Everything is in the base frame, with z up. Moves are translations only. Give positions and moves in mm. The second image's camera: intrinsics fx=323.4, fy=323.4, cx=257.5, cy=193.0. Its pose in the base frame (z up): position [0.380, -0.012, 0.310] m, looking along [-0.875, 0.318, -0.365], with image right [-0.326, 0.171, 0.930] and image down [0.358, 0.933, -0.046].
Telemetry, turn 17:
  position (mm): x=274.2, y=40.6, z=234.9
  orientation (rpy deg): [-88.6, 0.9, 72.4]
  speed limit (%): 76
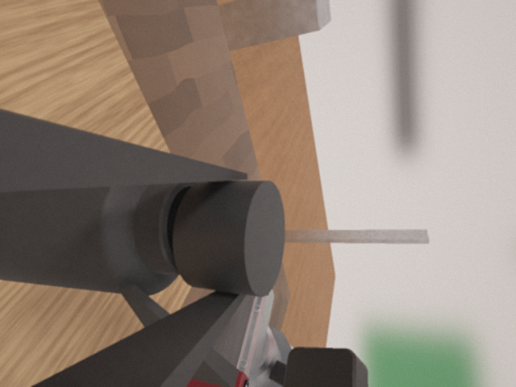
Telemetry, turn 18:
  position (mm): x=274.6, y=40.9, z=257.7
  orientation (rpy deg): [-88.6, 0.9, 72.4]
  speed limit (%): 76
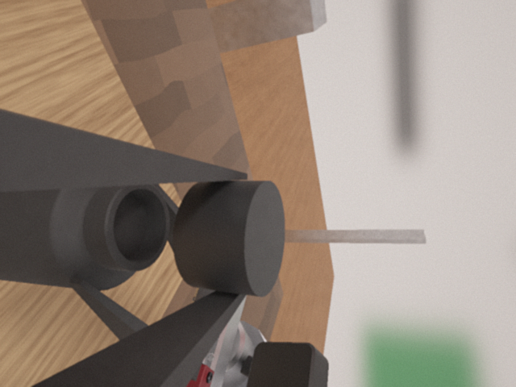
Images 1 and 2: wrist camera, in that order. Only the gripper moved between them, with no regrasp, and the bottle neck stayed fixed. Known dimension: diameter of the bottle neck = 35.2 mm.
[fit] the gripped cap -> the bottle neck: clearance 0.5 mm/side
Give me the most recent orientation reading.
[-88.6, 0.9, 72.4]

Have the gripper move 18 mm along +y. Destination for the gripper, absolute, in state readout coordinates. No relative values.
x=274.6, y=58.9, z=257.7

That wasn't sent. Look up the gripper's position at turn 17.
x=274.2, y=40.6, z=234.9
